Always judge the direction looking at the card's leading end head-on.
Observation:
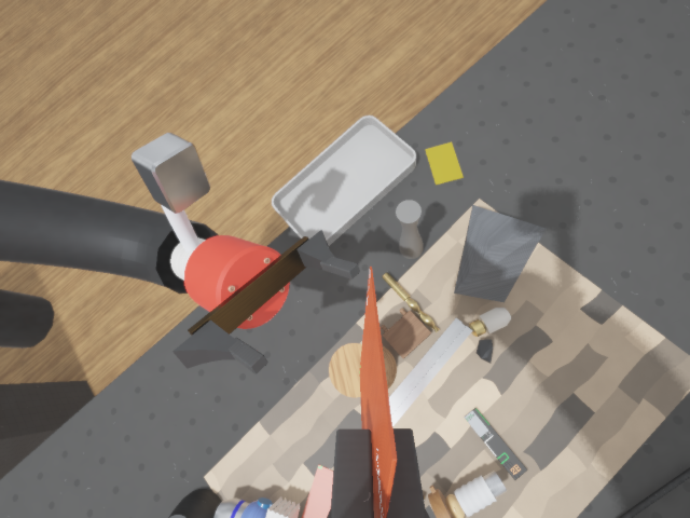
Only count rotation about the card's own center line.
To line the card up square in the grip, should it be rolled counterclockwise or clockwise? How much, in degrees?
Clockwise, 7.0°

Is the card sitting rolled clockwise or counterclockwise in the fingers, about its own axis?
Counterclockwise
